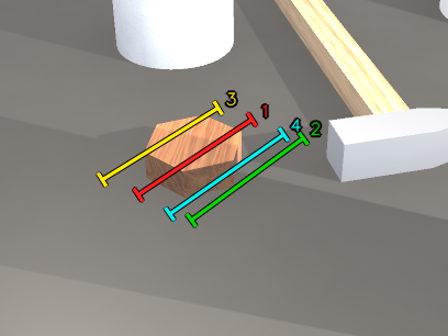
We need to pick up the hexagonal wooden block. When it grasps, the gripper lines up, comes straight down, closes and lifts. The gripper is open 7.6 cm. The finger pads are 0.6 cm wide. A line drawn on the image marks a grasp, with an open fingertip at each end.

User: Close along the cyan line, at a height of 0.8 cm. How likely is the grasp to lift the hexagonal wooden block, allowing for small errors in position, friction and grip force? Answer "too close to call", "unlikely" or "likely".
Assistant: unlikely
